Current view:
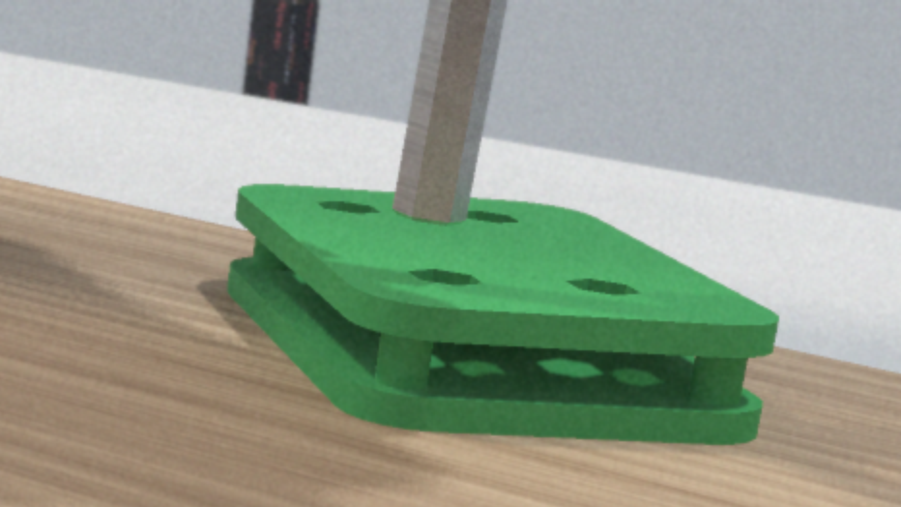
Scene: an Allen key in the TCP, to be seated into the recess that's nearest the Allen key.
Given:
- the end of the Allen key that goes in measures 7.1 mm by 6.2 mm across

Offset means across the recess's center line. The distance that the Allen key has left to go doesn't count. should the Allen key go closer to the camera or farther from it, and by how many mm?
farther from the camera, 3.3 mm
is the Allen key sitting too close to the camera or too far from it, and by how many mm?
too close to the camera, 3.3 mm
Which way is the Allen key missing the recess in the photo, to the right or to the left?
It's missing it to the left.
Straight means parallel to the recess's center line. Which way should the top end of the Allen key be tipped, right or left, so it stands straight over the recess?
It should be tipped left.
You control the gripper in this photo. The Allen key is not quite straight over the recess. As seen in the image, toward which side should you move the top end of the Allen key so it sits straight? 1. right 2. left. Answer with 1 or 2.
2
